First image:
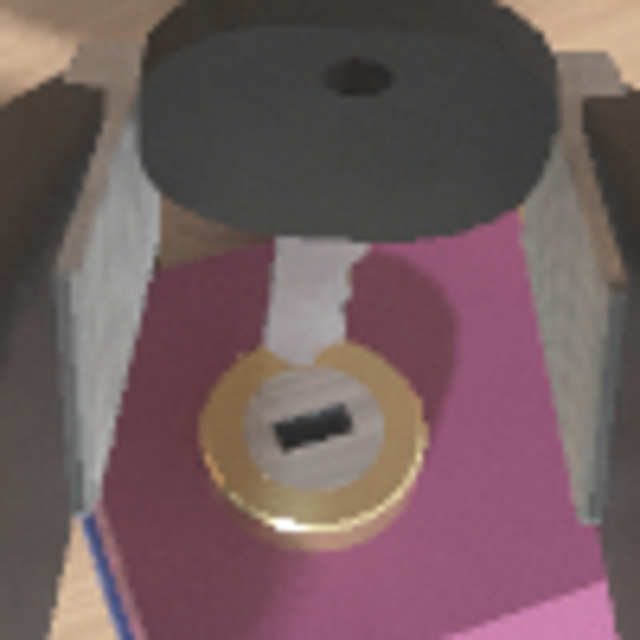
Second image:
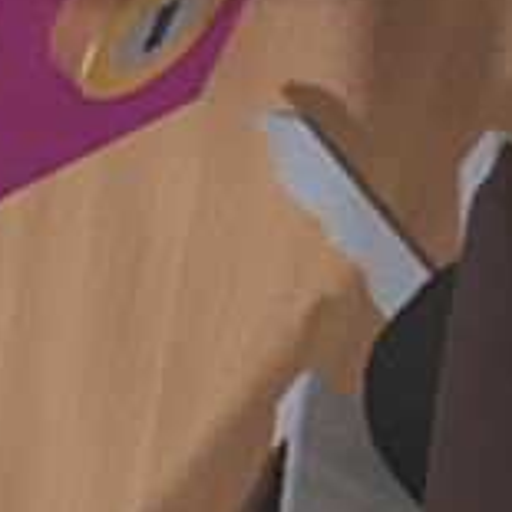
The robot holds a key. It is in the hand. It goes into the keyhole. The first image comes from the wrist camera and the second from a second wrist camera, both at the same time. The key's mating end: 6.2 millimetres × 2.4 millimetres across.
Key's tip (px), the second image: [268, 118]
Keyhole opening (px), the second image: [161, 25]

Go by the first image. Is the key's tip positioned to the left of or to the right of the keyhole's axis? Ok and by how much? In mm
Left, 1.2 mm

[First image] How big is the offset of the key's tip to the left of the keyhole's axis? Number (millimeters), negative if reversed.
1.2
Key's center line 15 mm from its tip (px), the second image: [365, 236]
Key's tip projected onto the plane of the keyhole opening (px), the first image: [298, 432]
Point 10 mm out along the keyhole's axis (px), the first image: [316, 372]

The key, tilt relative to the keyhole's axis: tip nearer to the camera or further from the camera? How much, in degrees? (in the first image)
Further, 6 deg

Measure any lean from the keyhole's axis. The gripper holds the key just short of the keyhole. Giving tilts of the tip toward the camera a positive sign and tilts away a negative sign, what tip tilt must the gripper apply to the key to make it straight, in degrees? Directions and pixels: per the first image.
+6°
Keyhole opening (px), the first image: [313, 427]
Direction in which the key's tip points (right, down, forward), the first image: [-0.12, 0.58, 0.81]
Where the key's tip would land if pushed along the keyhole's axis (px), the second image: [165, 16]
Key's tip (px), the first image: [302, 350]
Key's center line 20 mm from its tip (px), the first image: [323, 235]
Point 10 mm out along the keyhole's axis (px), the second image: [232, 96]

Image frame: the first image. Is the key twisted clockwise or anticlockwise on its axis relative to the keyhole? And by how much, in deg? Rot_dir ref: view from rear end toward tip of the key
Clockwise, 21 deg

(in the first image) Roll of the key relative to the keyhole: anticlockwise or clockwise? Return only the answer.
Clockwise
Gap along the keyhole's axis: 14.4 mm

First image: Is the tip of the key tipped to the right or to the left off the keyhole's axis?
Left

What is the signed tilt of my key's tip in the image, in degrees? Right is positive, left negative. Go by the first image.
-3°
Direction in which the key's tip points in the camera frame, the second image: [-0.61, -0.74, 0.26]

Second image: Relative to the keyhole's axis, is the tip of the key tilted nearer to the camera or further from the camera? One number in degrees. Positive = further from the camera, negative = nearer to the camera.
4

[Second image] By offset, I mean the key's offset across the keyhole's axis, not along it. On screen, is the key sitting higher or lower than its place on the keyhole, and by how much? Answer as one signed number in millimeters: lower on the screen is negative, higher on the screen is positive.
+0.9 mm

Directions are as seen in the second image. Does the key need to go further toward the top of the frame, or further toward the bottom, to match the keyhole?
Further toward the bottom
